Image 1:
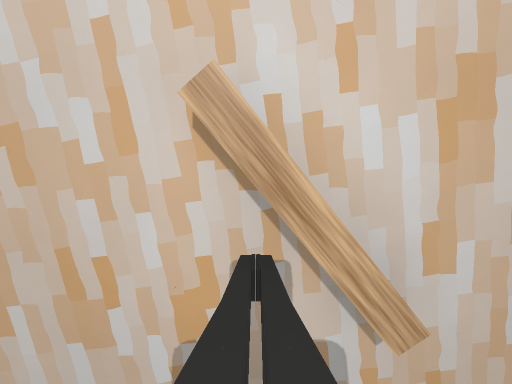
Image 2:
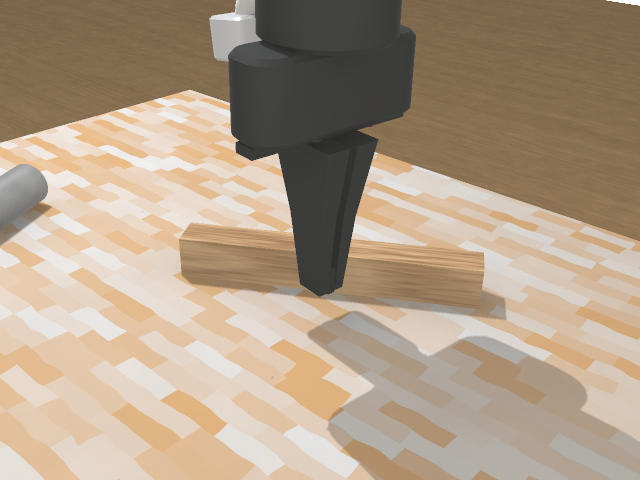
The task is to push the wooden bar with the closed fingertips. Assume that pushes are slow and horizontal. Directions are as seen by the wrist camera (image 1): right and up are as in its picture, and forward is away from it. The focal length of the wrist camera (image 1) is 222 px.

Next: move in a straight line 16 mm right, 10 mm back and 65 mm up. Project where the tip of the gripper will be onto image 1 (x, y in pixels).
(288, 145)

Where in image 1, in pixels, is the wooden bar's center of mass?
(309, 217)

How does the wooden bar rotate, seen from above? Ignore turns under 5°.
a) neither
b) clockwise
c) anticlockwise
b
